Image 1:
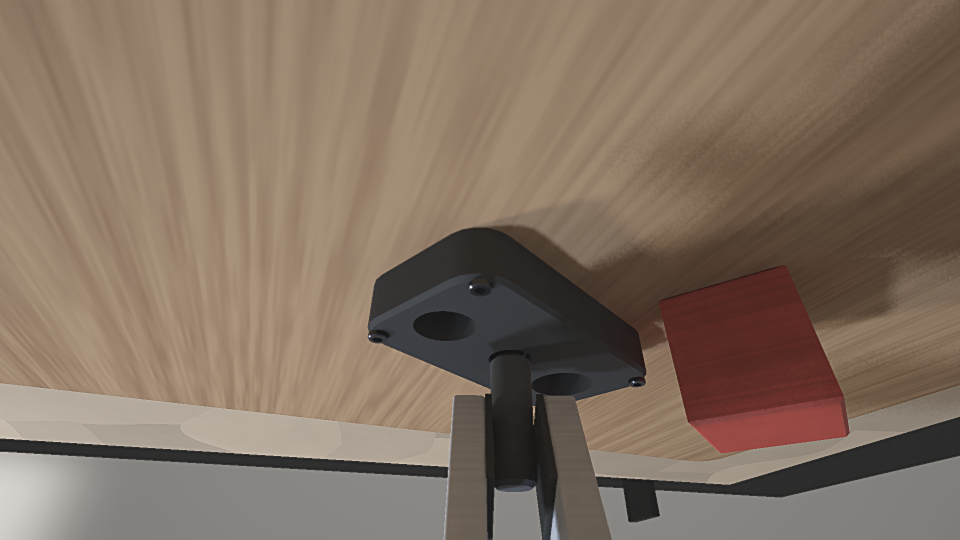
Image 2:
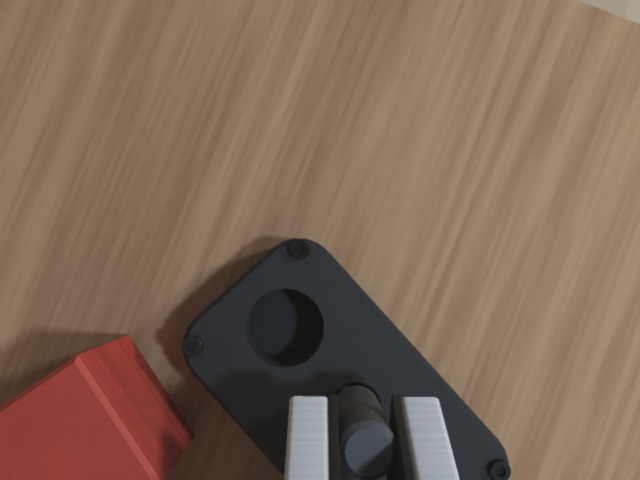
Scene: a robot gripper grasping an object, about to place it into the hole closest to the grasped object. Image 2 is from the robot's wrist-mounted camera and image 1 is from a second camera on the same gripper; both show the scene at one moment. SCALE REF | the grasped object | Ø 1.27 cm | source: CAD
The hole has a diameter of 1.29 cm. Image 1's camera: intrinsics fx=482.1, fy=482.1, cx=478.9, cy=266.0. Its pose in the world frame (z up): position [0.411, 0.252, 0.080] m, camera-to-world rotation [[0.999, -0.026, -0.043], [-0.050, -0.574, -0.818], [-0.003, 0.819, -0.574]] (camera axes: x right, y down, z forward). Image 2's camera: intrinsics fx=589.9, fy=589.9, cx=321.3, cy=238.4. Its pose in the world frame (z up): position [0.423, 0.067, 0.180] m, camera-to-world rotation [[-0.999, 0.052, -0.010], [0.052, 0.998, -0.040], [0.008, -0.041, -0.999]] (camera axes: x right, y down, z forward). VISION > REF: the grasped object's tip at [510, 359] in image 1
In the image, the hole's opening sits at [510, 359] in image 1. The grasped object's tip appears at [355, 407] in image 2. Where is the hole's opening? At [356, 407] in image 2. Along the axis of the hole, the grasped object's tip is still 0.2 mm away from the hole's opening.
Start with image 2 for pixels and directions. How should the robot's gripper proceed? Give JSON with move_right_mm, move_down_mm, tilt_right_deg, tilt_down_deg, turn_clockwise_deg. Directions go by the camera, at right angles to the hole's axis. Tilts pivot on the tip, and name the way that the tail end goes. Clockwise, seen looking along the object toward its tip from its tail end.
{"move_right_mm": 0.1, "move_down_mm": 0.0, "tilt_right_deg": 0, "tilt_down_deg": 0, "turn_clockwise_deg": 0}
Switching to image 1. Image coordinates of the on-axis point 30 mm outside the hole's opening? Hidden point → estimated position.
[513, 456]
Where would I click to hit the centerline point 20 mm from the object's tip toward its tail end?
[512, 422]
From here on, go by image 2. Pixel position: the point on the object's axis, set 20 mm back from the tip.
[361, 428]
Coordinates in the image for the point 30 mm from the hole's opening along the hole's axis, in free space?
[364, 439]
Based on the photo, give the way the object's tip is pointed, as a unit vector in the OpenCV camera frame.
[-0.01, 0.04, 1.00]
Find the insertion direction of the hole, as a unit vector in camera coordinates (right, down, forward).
[-0.01, 0.04, 1.00]
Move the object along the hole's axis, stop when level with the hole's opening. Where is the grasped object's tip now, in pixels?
[355, 407]
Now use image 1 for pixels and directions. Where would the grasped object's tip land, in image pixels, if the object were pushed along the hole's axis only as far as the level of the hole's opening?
[510, 359]
